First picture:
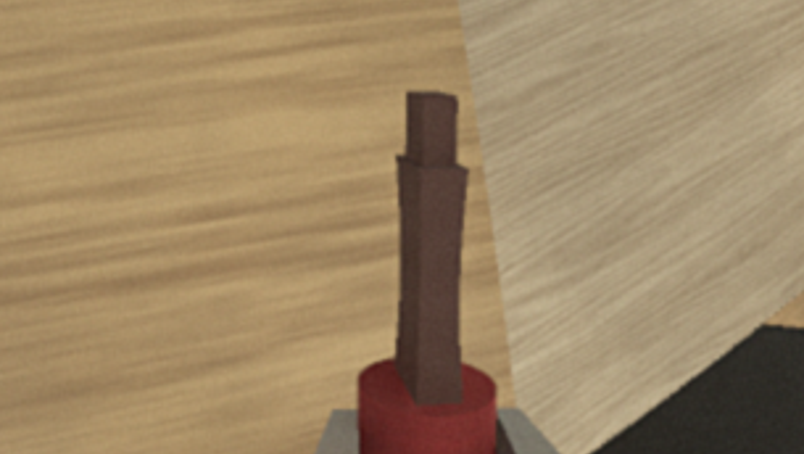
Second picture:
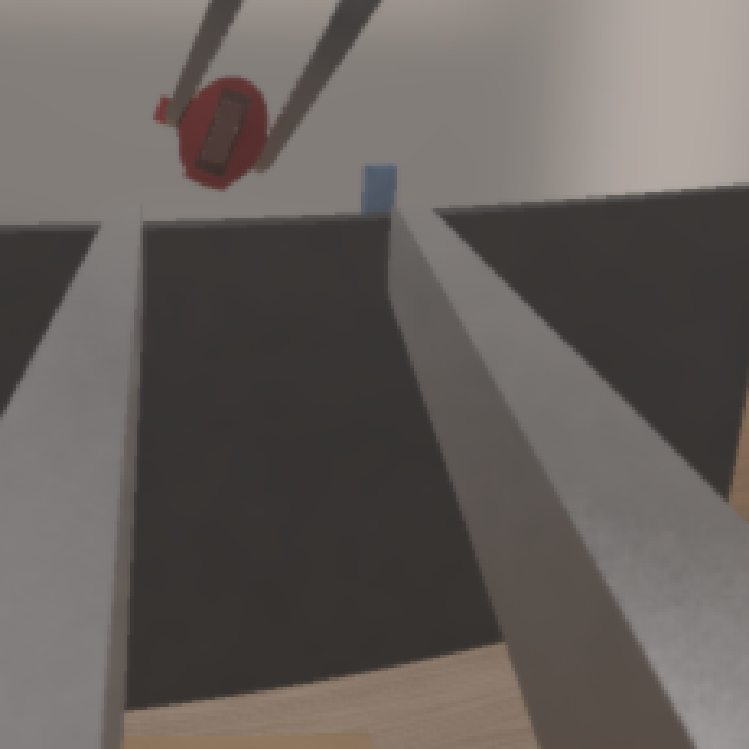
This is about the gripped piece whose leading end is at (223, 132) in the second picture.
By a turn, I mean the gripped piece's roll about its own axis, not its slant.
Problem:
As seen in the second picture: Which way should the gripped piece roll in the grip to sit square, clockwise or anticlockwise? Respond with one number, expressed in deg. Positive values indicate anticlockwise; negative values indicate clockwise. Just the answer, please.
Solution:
-7

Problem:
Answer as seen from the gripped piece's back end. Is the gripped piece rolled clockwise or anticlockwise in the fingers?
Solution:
Clockwise

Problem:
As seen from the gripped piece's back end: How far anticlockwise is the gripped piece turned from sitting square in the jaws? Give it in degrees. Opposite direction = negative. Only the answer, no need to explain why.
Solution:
-7
